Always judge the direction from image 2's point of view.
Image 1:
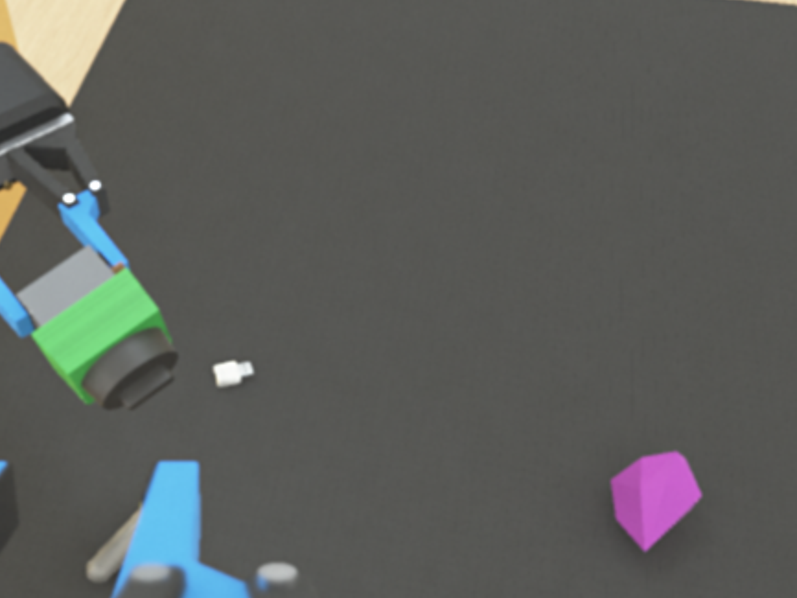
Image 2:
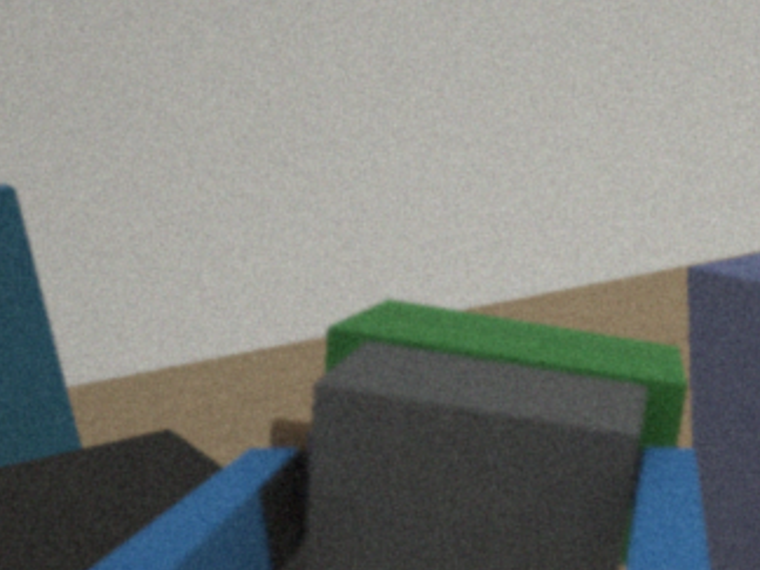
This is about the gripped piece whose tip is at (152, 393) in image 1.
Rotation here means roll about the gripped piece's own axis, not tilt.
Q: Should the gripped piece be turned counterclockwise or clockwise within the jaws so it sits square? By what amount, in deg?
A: 10° counterclockwise
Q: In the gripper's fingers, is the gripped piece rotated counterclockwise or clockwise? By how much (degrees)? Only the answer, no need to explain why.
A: 10° clockwise
